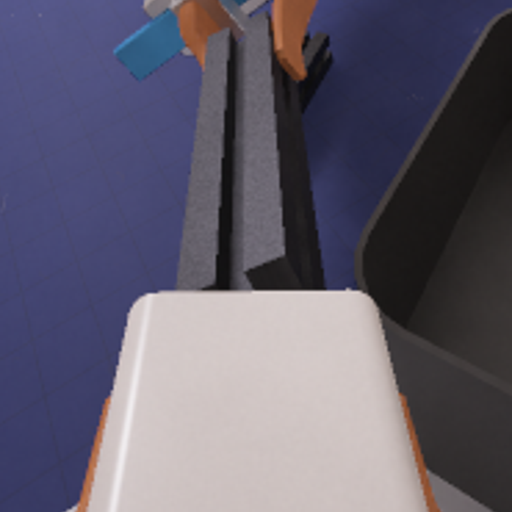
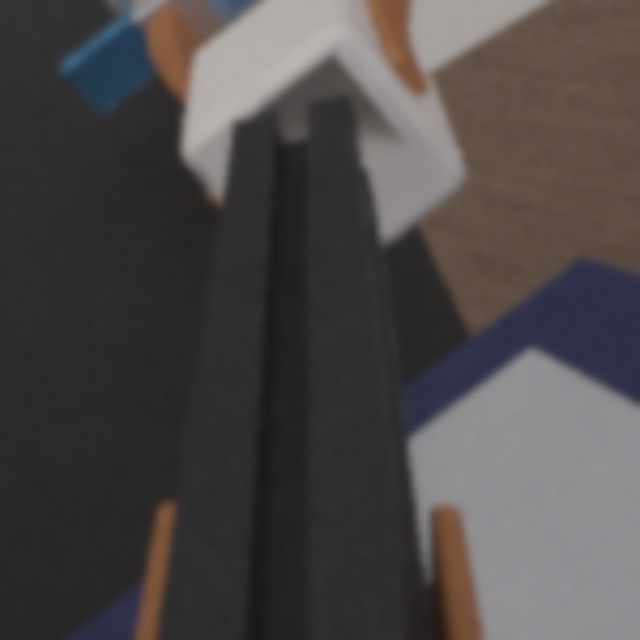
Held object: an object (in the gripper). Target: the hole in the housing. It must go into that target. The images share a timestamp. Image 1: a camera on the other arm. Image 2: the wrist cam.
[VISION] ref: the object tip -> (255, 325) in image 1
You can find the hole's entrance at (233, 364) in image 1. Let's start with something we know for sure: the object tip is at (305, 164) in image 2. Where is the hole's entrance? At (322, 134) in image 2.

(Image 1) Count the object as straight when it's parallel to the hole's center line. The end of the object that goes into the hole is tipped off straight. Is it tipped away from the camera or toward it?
away
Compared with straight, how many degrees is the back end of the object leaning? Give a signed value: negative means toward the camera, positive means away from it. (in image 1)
-4°
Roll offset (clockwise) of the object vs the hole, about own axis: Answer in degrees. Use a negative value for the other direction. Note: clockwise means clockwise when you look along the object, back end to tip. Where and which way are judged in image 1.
24
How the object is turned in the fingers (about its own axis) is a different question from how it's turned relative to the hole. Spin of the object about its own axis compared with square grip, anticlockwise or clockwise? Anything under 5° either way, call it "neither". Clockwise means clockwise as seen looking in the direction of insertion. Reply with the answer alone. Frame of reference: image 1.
Anticlockwise
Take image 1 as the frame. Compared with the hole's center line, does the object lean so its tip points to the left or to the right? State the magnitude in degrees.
0°
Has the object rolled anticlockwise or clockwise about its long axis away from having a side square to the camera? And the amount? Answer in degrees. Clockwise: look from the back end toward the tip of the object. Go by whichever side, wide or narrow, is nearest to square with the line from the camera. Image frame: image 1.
Clockwise, 24°
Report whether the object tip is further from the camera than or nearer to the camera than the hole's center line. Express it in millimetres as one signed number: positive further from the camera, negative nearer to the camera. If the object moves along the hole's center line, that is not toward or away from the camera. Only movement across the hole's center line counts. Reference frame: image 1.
-0.9
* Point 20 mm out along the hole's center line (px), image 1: (234, 274)
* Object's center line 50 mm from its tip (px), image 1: (252, 148)
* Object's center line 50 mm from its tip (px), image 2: (306, 355)
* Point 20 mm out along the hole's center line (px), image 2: (330, 197)
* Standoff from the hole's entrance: 7.0 mm
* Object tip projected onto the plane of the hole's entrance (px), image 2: (303, 143)
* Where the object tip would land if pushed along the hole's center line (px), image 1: (255, 359)
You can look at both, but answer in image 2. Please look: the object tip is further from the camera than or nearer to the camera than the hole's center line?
Further
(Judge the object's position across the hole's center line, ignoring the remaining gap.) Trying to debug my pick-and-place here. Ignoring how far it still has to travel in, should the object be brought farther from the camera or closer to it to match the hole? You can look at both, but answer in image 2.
Closer
